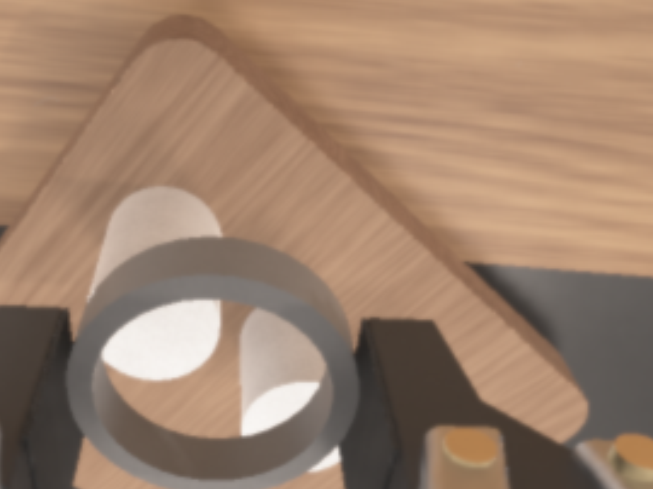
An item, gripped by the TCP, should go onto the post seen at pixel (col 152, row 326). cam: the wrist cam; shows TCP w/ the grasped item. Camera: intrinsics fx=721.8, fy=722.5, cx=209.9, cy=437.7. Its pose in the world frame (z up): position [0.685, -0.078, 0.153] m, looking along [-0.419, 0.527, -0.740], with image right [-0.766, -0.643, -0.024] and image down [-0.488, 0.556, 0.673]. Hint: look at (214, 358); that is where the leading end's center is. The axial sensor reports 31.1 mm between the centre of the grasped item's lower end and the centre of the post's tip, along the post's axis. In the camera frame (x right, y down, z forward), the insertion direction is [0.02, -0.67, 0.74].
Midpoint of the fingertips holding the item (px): (212, 380)
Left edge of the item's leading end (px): (78, 342)
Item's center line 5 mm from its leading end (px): (212, 384)
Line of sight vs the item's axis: 39°
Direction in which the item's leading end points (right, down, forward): [0.04, -0.70, 0.71]
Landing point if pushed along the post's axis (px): (218, 242)

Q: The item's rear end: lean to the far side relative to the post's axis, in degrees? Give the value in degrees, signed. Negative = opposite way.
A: 3

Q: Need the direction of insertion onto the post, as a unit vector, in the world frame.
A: [0.00, 0.00, -1.00]

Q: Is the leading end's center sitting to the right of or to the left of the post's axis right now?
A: Right

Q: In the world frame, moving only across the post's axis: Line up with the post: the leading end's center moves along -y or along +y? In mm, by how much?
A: +y, 19.5 mm

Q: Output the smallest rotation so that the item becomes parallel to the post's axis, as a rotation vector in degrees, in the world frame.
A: [3, 1, 0]

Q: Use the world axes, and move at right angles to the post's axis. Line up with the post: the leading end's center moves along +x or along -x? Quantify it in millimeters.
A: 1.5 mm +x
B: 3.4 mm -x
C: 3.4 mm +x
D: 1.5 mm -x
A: D

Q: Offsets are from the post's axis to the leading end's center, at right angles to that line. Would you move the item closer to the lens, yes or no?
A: No

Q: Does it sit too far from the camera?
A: No.
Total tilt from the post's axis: 3°
